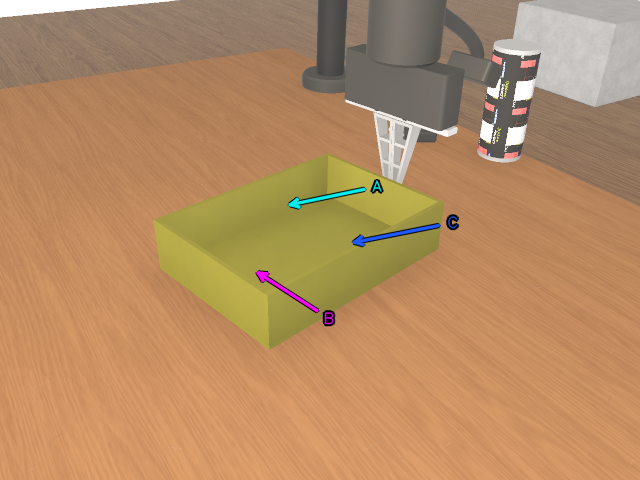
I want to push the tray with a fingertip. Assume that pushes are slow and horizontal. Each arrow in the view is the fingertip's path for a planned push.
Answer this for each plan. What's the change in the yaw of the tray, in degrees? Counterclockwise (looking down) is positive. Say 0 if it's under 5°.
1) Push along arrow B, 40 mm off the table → -15
